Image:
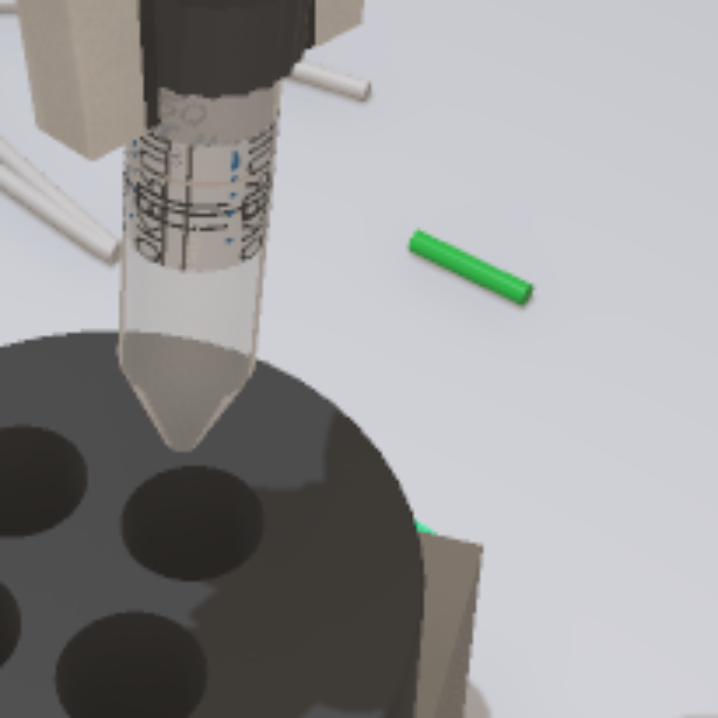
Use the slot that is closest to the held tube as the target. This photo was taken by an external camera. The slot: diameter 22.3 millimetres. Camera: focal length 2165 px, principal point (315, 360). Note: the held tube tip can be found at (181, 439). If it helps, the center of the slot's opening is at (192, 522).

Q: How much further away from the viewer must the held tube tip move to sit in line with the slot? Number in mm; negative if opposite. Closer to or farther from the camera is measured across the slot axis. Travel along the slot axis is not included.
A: 0.7
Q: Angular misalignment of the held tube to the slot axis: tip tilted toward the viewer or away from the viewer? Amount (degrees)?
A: Toward, 3.9°
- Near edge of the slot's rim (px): (196, 581)
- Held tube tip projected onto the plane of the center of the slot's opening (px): (186, 526)
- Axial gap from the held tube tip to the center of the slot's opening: 21.0 mm
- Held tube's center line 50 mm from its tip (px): (198, 177)
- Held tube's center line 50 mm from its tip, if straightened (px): (168, 195)
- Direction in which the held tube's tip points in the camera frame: [-0.09, 0.71, 0.70]
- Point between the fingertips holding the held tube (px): (205, 72)
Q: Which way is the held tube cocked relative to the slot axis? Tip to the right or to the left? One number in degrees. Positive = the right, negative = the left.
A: -4.7
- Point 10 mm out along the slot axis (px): (190, 482)
